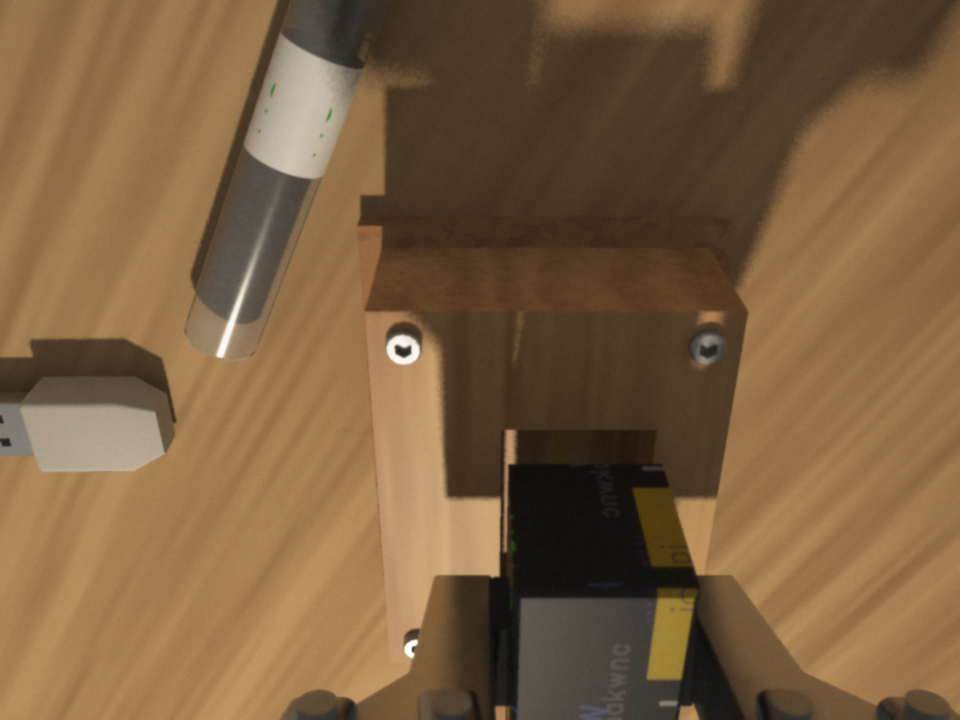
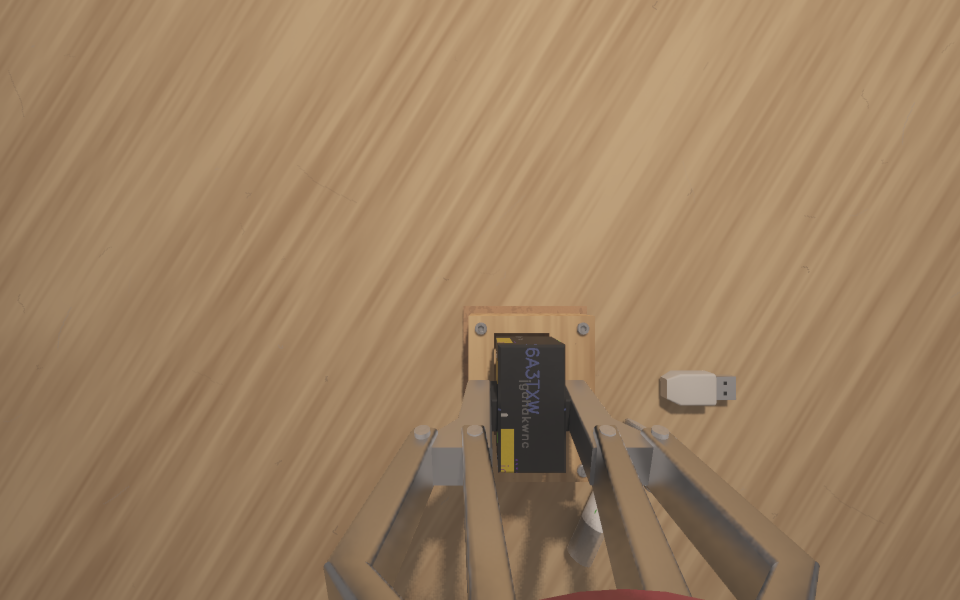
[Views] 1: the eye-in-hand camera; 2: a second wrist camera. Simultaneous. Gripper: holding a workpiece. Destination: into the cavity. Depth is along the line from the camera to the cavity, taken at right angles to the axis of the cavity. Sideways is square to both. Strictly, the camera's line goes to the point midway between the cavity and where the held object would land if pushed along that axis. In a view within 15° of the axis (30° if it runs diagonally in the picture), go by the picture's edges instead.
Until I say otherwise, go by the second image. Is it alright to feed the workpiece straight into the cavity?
Yes. It's lined up and straight, so push it straight in.
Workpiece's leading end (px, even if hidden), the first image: (576,570)
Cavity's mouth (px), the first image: (571,540)
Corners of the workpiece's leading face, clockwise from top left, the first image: (513,465), (655,465), (631,660), (508,660)
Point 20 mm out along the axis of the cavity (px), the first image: (584,629)
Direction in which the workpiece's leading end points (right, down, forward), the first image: [0.00, -0.49, 0.87]
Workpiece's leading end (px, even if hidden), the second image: (523,388)
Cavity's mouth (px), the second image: (521,383)
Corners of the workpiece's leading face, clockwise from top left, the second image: (497,338), (548,338), (548,438), (497,438)
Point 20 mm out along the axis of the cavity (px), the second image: (527,397)
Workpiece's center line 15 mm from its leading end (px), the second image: (527,398)
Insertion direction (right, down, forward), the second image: [0.00, 0.01, 1.00]
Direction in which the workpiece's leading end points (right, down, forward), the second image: [0.00, 0.01, 1.00]
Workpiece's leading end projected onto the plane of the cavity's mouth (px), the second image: (521,383)
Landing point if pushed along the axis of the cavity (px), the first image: (572,540)
